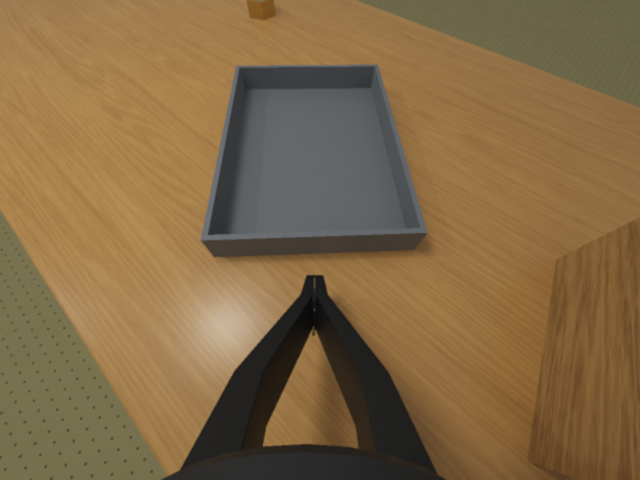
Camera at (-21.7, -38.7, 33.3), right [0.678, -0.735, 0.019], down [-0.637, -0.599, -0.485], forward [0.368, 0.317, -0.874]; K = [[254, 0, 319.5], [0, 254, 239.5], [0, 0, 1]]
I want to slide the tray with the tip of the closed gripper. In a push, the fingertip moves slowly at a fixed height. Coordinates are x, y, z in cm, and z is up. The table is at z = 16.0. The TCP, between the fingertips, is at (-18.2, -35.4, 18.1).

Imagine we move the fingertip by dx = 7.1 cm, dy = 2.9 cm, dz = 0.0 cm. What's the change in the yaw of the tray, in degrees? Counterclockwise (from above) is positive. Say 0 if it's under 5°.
9
